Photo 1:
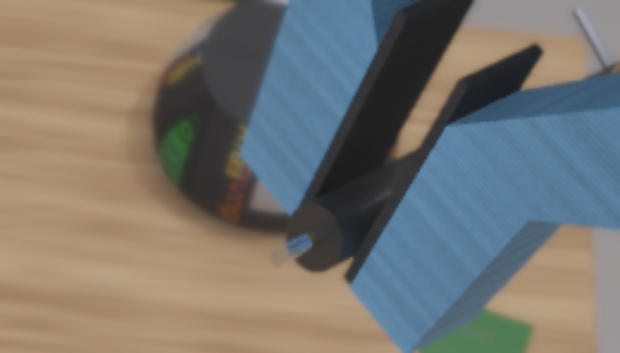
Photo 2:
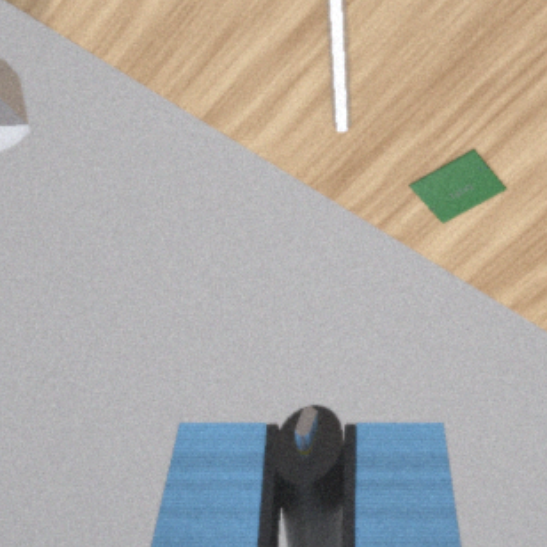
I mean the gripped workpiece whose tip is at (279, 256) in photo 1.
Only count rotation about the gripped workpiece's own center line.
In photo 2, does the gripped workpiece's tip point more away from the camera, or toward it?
Toward
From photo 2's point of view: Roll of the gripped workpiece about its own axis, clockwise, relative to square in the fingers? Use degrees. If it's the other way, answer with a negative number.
17.1
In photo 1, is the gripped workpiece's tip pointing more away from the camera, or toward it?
Toward
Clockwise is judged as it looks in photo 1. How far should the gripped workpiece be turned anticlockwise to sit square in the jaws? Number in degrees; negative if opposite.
17.1
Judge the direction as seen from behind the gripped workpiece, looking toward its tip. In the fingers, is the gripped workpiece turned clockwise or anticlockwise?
Anticlockwise
